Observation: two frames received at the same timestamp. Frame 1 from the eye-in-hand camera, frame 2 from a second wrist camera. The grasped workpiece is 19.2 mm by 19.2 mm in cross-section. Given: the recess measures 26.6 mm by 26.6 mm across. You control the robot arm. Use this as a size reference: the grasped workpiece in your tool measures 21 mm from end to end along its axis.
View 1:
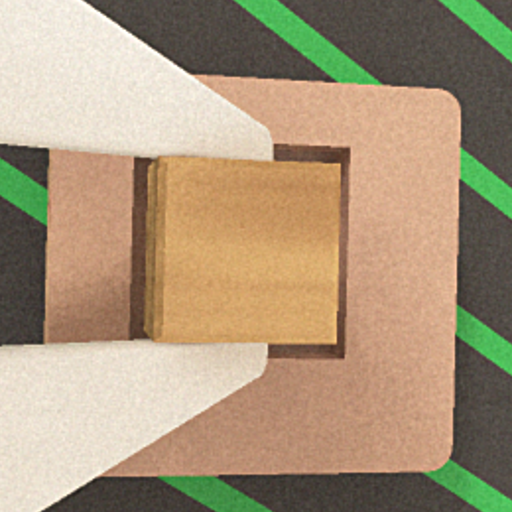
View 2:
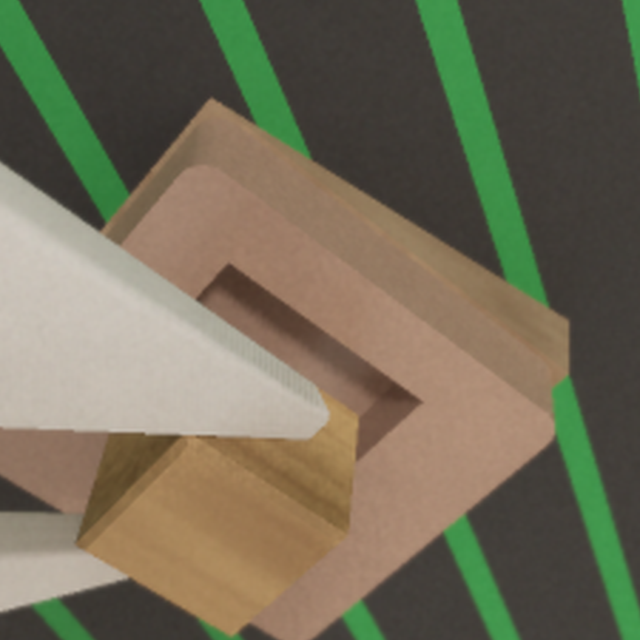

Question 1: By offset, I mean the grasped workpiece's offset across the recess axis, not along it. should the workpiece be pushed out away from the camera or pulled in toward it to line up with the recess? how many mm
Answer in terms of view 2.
pushed out away from the camera, 1 mm
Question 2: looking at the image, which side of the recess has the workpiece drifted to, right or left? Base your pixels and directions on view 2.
left
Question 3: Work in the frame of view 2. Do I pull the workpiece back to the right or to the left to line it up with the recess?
right
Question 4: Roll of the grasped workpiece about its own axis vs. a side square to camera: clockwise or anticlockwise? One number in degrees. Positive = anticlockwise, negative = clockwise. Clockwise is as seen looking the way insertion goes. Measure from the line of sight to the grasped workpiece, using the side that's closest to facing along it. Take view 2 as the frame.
-28
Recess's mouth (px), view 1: (241, 250)
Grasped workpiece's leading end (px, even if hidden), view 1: (227, 250)
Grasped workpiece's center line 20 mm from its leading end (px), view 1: (248, 251)
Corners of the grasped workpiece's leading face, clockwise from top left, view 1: (155, 175), (300, 180), (297, 324), (151, 322)
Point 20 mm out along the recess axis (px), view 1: (264, 250)
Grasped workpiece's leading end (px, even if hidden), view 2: (235, 416)
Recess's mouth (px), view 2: (254, 409)
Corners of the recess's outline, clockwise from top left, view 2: (228, 262), (423, 401), (276, 534), (88, 416)
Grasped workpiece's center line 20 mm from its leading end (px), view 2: (210, 540)
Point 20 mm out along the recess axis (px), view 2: (232, 529)
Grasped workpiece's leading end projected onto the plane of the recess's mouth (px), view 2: (238, 399)
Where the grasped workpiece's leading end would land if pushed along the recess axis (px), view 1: (224, 250)
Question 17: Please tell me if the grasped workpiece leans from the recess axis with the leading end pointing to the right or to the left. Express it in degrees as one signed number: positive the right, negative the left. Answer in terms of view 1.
0
